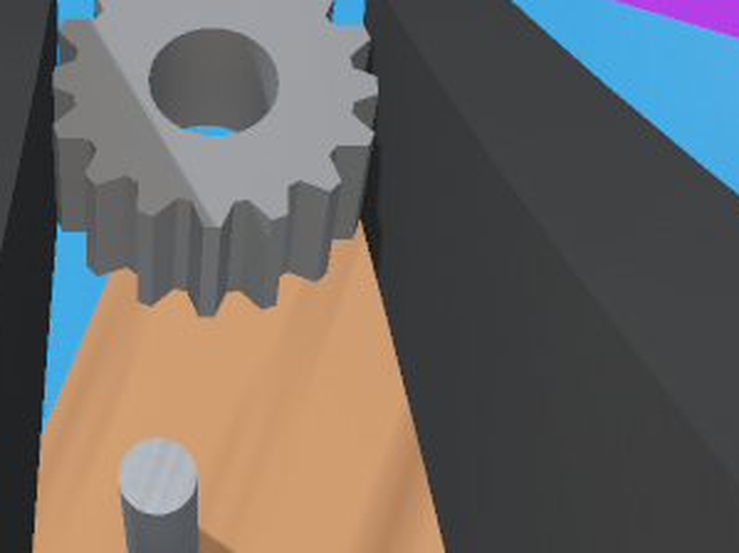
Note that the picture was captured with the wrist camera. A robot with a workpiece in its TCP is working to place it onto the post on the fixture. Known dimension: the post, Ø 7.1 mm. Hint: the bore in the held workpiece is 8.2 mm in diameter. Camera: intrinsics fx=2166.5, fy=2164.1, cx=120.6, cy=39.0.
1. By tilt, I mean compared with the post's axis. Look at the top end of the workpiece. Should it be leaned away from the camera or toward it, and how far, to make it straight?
Toward the camera, 6 degrees

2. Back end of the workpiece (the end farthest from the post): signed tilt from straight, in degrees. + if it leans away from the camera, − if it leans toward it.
6°

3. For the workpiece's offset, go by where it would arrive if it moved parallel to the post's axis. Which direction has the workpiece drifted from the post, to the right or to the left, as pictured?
It has drifted to the right.

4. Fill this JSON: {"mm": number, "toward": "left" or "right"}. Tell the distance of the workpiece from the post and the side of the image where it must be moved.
{"mm": 4.8, "toward": "left"}

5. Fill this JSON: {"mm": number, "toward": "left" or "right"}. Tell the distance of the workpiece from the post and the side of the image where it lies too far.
{"mm": 4.8, "toward": "right"}

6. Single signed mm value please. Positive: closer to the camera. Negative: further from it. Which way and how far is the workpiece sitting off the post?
-2.1

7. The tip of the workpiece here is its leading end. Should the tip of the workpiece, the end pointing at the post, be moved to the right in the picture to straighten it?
Yes

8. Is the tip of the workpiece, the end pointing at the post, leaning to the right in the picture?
No
